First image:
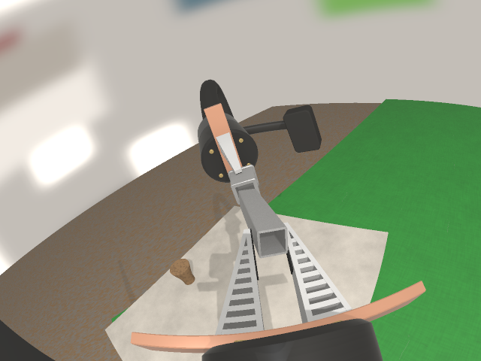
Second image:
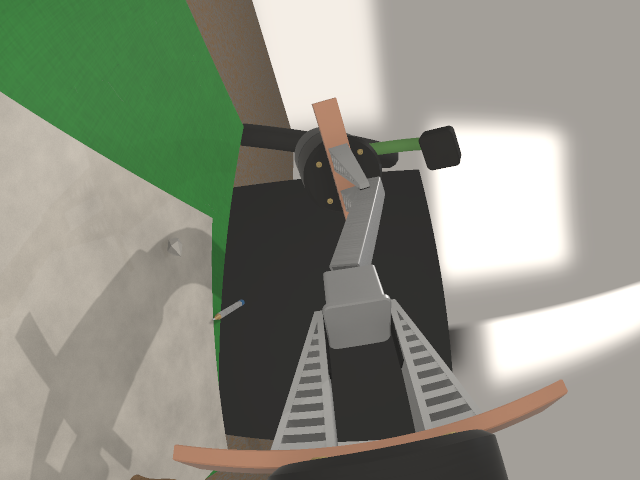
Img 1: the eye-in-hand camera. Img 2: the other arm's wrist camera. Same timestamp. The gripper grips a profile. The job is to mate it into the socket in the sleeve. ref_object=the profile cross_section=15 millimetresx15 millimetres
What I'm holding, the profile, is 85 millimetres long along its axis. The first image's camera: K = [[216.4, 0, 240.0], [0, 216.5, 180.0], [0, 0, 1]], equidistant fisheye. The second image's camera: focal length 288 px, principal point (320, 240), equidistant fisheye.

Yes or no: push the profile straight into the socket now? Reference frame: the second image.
No. Swing the profile's tail end 21 deg to the left and 6 deg away from the viewer, pivoting on its tip. Roll it 12 deg anticlockwise, as seen from its tail end. Then push it straight in.
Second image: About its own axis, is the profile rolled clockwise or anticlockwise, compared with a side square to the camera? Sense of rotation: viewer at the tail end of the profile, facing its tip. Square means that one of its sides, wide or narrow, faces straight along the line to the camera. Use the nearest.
clockwise
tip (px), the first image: (247, 198)
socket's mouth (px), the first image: (246, 192)
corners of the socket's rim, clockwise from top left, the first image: (235, 187), (252, 182), (257, 196), (240, 201)
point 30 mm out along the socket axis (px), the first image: (250, 214)
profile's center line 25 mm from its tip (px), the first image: (252, 206)
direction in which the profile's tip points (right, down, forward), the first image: [-0.11, -0.18, 0.98]
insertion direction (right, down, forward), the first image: [-0.09, -0.53, 0.84]
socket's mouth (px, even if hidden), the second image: (350, 287)
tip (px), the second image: (348, 275)
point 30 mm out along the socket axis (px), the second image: (343, 251)
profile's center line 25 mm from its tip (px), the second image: (357, 242)
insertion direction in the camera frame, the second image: [0.05, 0.51, -0.86]
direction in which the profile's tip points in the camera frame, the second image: [-0.28, 0.63, -0.72]
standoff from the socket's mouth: 8.6 mm
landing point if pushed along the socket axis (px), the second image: (350, 287)
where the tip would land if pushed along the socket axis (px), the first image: (246, 192)
